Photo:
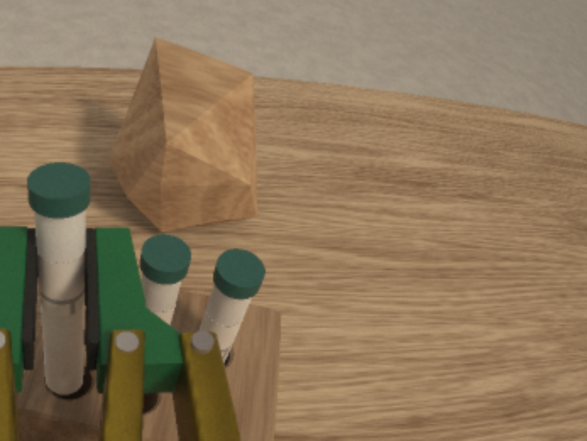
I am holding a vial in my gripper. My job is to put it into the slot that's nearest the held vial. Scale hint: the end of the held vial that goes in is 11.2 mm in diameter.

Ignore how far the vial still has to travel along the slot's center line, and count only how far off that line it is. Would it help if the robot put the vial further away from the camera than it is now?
Yes
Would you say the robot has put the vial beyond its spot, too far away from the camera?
No
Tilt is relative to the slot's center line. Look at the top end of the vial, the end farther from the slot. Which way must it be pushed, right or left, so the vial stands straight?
Right
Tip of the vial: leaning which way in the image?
Right
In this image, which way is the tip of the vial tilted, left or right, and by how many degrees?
Right, 2 degrees
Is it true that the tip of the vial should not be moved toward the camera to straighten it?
Yes
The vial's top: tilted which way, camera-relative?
Away from the camera.
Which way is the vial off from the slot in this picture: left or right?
left
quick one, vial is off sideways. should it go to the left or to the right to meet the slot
to the right
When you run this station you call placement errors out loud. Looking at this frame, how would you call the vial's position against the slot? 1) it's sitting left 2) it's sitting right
1
